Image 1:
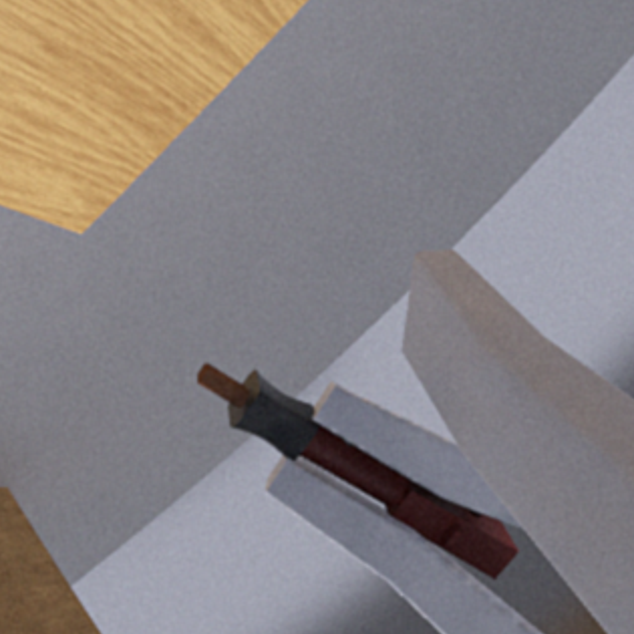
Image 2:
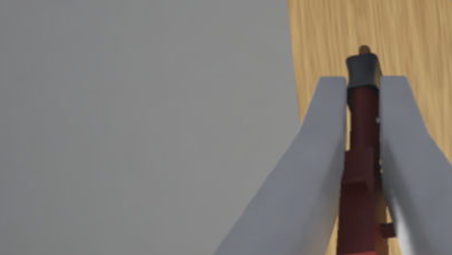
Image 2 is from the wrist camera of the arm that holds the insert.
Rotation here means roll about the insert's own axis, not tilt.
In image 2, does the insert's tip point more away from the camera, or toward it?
away
